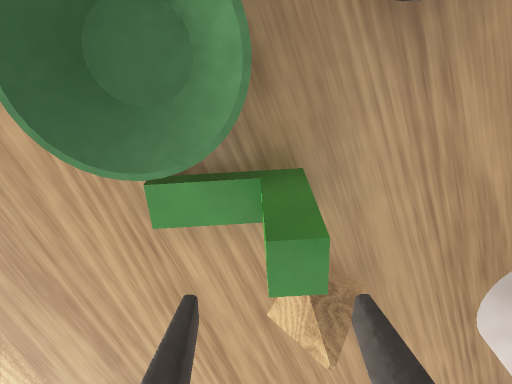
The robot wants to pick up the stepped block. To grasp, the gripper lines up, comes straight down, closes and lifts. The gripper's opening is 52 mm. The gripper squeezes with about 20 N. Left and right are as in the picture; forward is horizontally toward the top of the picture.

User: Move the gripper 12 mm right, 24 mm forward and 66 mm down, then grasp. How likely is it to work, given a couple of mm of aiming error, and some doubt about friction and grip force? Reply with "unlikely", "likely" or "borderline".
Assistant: borderline
